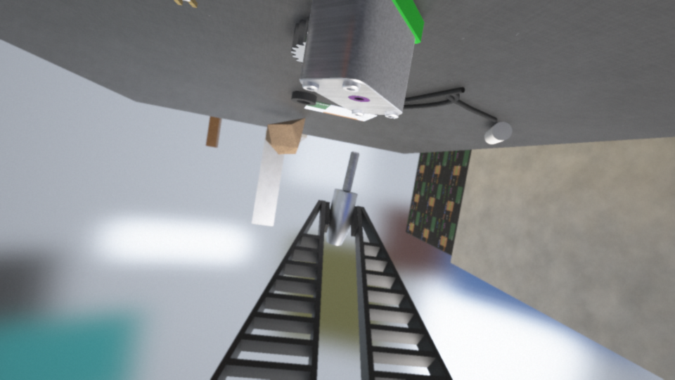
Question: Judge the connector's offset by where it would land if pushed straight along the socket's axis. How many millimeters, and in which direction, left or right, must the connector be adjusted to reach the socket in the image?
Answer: 2.3 mm, left
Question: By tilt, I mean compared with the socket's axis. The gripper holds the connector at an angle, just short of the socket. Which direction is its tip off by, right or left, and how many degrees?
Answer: Right, 4 degrees
